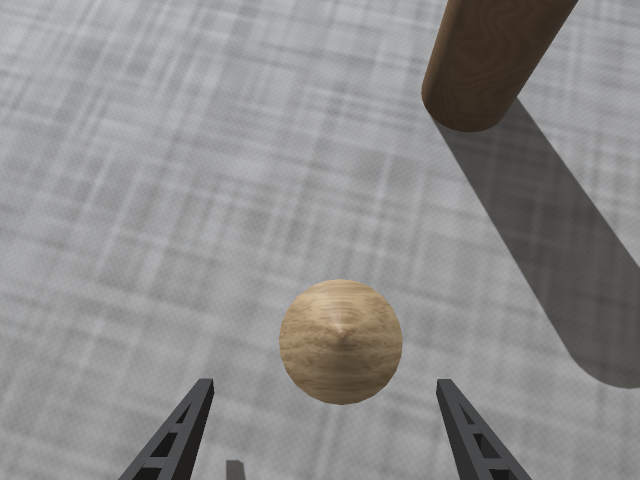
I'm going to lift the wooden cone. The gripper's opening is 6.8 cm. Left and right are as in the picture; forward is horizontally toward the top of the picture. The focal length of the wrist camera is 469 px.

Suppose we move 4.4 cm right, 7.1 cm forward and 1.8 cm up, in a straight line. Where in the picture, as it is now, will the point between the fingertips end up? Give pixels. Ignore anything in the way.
[462, 148]

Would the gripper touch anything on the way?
No

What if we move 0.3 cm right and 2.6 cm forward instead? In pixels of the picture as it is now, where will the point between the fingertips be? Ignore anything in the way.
[333, 303]
